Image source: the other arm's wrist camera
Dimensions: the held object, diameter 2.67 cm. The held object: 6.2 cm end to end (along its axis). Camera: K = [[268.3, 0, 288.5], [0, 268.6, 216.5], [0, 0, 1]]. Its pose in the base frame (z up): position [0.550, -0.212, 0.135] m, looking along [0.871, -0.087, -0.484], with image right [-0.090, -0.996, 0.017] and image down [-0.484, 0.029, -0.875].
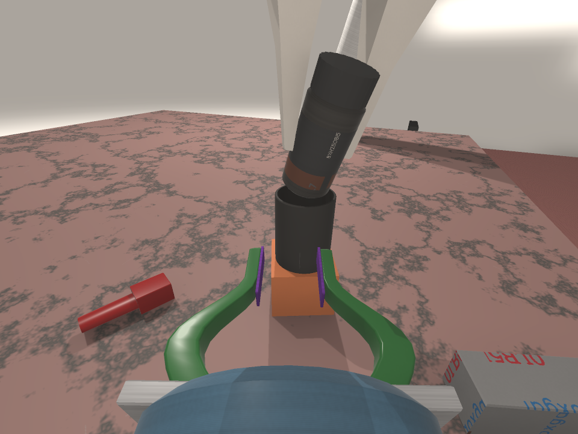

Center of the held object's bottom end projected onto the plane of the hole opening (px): [304, 192]
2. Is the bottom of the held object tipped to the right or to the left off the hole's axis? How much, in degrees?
15 degrees left
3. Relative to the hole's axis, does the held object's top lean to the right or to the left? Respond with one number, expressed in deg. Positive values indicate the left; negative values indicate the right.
-15
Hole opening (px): [305, 193]
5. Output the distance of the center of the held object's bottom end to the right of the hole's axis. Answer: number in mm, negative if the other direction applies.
-1
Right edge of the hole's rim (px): [333, 194]
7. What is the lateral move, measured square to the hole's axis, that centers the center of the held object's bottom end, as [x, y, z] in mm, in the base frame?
[-2.2, -0.3, 0.0]
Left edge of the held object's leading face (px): [285, 179]
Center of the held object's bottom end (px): [304, 184]
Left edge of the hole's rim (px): [277, 192]
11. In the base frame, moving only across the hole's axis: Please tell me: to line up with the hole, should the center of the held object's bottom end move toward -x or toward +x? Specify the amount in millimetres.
2 mm -x
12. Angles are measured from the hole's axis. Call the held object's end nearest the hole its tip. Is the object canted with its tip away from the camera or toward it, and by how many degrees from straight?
Tip away from the camera, 15°
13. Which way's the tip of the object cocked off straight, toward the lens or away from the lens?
Away
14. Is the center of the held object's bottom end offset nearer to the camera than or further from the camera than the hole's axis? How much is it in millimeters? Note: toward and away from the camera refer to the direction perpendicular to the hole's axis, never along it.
2 mm further
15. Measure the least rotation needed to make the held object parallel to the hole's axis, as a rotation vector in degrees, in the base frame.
[-12, 17, 0]
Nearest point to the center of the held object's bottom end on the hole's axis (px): [305, 185]
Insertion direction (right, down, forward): [-0.02, 0.87, 0.48]
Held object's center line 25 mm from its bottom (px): [319, 144]
